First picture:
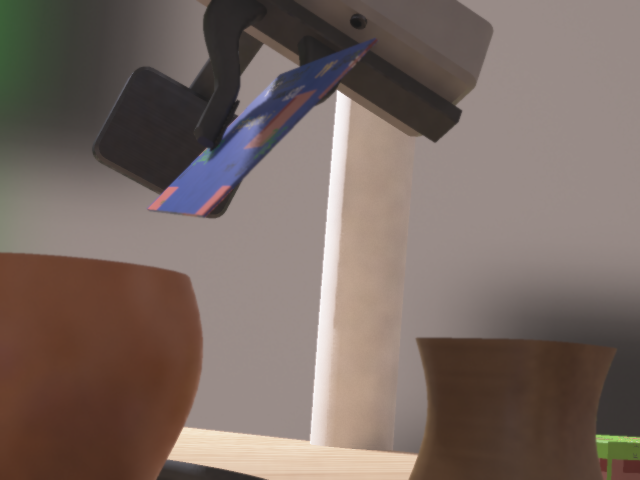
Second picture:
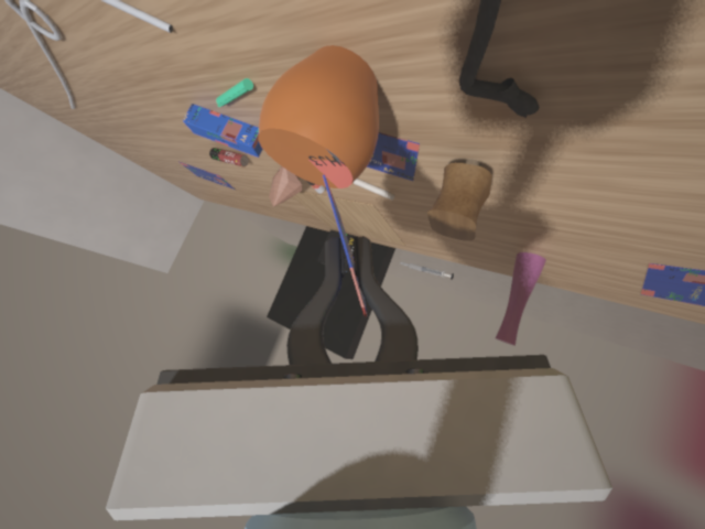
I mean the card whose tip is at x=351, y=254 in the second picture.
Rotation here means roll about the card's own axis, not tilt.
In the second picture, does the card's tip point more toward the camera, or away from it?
away

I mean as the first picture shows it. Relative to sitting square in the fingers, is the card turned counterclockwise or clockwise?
clockwise

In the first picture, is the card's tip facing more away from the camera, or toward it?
toward
